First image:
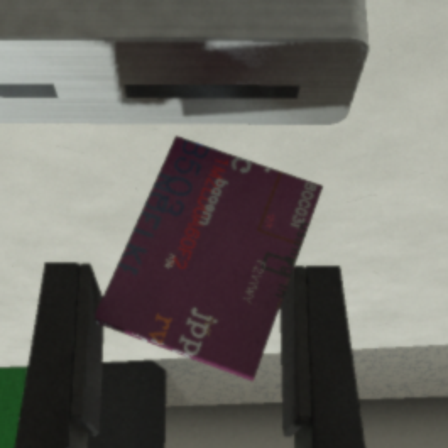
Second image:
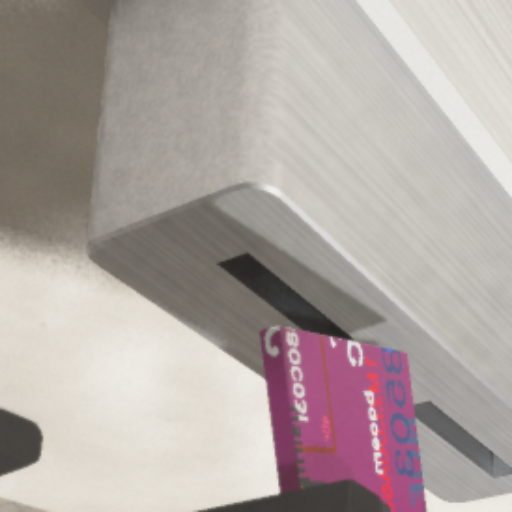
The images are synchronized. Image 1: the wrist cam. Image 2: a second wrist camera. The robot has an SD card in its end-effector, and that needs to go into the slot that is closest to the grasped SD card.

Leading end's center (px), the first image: (248, 162)
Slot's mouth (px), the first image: (212, 91)
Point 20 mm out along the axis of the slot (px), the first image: (211, 216)
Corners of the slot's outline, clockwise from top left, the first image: (123, 84), (300, 85), (297, 99), (126, 98)
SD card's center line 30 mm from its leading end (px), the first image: (178, 337)
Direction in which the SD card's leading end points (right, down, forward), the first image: [0.35, -0.87, 0.35]
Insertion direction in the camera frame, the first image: [0.00, -0.95, 0.32]
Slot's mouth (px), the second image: (308, 318)
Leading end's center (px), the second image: (339, 341)
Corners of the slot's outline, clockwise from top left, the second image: (216, 263), (247, 252), (386, 365), (357, 373)
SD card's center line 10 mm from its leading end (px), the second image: (352, 445)
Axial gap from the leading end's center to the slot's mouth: 0.8 cm
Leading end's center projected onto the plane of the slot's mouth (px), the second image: (341, 271)
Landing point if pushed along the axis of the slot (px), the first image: (248, 119)
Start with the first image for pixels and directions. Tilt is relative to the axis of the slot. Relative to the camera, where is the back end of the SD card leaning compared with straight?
Toward the camera
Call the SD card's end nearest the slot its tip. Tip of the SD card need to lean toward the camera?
Yes
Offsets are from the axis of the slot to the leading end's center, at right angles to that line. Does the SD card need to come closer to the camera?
Yes.
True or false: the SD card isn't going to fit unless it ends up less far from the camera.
True
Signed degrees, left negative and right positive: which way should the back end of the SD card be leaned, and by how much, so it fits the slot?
+20.1°
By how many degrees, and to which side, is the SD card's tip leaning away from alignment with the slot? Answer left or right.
20.1 degrees, right
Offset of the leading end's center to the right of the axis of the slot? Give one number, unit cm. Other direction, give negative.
0.5
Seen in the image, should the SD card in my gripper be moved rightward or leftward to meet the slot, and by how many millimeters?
Leftward, 5 mm
